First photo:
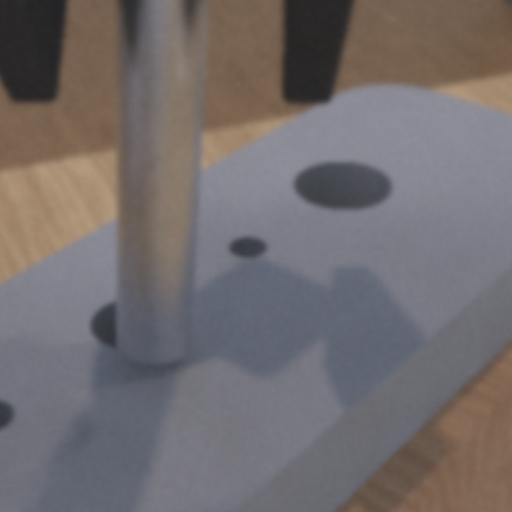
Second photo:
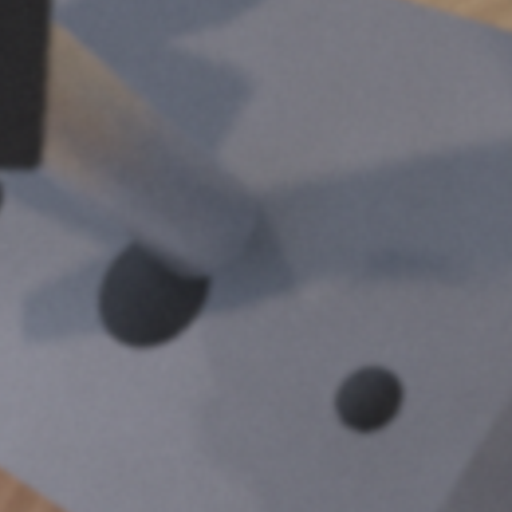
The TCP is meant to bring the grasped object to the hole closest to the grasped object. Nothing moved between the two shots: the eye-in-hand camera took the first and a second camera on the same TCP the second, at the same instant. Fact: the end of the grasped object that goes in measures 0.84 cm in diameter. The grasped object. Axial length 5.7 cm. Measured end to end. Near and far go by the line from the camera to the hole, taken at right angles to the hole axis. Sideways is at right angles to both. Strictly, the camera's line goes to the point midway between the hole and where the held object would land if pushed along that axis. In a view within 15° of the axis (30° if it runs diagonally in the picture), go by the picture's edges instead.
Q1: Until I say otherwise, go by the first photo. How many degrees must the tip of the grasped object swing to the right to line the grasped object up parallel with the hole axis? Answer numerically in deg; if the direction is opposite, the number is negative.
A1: +4

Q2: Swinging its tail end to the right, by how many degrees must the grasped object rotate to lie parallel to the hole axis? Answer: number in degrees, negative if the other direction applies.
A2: -4

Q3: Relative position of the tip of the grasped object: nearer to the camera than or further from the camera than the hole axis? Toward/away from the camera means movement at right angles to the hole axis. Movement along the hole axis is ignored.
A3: Nearer

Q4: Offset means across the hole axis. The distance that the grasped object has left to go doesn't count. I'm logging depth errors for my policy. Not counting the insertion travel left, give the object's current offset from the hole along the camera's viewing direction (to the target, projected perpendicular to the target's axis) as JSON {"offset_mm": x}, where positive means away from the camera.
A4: {"offset_mm": -5.9}

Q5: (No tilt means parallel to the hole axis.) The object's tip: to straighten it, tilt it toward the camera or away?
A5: Away, by 4°.

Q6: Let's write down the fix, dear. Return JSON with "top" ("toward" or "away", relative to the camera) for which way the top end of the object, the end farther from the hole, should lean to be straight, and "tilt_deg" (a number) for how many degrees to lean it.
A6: {"top": "toward", "tilt_deg": 4}

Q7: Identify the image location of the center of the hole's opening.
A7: (132, 322)

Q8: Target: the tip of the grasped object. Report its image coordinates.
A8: (154, 342)

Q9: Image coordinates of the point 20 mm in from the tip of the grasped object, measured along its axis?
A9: (158, 175)

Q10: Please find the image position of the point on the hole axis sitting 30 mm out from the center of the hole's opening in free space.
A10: (112, 79)

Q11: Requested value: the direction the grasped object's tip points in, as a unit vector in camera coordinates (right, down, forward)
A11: [-0.05, 0.86, 0.51]

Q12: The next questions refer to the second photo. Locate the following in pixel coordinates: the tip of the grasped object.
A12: (207, 227)

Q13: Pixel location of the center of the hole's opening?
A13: (153, 289)

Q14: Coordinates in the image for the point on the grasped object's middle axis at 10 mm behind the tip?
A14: (133, 167)

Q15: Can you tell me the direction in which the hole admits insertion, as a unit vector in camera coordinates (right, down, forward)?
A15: [0.58, 0.30, 0.76]

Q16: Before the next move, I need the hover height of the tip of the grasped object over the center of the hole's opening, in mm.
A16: 1.5

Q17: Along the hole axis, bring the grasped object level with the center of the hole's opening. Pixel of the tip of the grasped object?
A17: (215, 234)

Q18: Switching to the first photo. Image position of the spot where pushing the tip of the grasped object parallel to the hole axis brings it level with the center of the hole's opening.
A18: (155, 353)

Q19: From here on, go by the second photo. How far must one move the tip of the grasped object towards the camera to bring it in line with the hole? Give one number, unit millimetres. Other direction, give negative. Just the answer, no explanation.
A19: -1.3

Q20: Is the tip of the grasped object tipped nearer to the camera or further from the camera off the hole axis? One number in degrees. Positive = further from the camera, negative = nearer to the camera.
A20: -6

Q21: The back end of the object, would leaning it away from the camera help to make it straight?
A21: No
